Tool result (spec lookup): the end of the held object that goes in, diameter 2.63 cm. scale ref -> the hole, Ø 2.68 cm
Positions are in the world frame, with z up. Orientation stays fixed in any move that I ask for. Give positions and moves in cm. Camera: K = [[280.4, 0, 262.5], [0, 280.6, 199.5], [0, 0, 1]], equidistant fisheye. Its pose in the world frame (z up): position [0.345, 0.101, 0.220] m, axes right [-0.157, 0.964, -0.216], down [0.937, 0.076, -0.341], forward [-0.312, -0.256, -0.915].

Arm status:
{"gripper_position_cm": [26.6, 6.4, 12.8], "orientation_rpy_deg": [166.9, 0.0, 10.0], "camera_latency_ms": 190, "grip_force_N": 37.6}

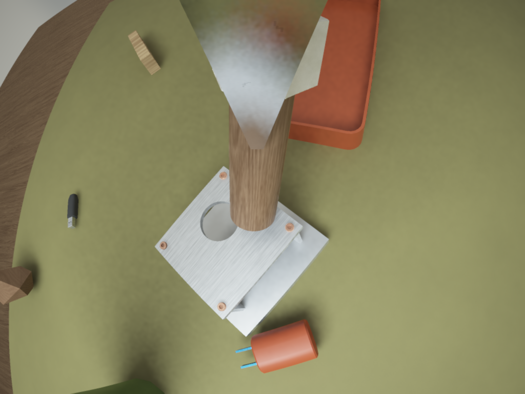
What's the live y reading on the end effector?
6.4

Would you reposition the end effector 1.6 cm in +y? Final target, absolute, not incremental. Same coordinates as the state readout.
[26.6, 8.0, 12.8]

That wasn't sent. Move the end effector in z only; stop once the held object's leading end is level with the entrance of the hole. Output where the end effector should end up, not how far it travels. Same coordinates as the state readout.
[26.6, 6.4, 11.7]
